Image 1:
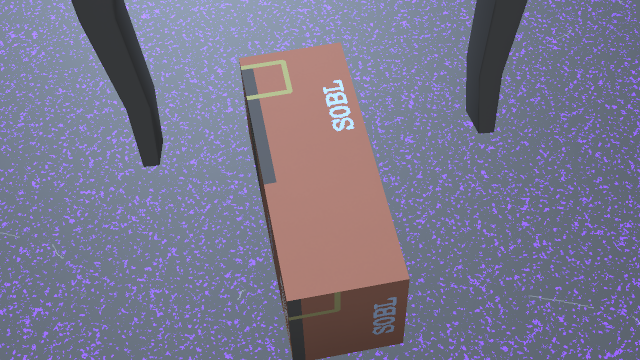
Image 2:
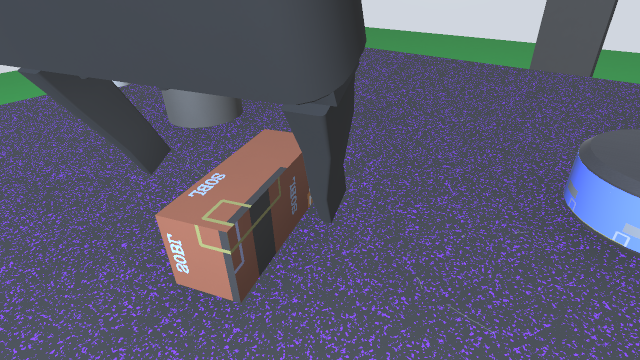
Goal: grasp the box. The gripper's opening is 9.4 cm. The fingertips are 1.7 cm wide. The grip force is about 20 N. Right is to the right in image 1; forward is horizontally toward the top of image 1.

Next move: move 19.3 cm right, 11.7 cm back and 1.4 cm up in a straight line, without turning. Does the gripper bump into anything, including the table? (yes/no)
yes
